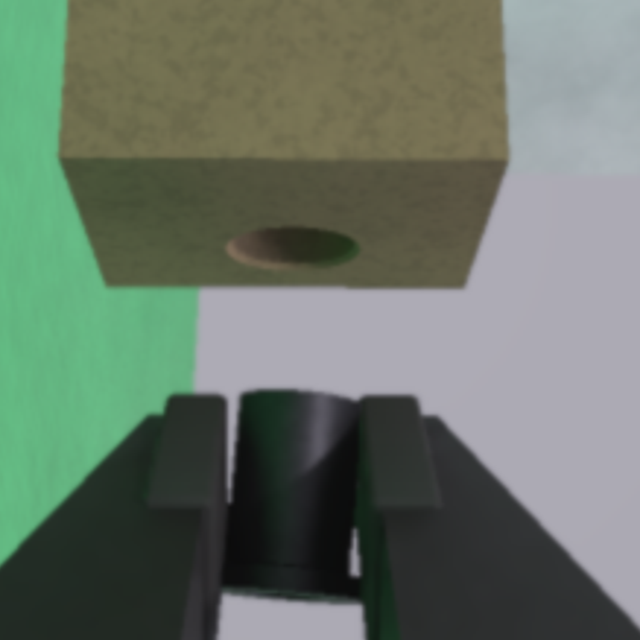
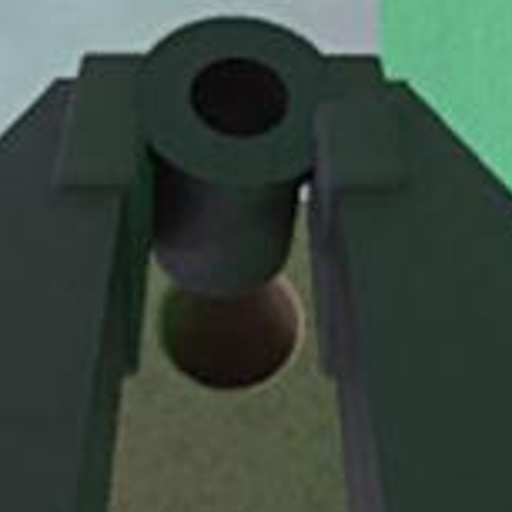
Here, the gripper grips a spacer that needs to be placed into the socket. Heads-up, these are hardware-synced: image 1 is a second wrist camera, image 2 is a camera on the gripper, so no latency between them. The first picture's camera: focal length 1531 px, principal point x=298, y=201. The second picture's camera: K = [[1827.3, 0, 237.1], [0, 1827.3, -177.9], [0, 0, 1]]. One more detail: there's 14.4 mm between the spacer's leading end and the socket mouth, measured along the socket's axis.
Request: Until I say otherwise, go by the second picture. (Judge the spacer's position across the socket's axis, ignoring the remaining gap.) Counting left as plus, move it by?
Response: -1 mm

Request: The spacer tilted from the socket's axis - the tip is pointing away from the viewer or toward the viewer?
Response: toward

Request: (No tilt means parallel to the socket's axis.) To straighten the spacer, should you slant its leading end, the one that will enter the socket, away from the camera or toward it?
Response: away
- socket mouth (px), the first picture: x=293, y=249
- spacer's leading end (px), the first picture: x=300, y=401
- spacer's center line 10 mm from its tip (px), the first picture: x=291, y=514
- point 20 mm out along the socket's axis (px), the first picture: x=292, y=463
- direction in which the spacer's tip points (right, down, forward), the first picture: [0.08, -0.95, 0.30]
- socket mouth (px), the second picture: x=229, y=322
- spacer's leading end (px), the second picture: x=220, y=234
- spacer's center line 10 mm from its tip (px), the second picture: x=231, y=156
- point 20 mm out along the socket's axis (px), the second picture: x=230, y=193
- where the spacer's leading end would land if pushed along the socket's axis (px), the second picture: x=220, y=324
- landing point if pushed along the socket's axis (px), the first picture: x=301, y=249

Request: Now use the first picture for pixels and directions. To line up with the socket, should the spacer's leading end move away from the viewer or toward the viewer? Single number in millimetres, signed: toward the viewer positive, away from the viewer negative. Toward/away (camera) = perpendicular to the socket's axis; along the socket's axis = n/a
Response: 0
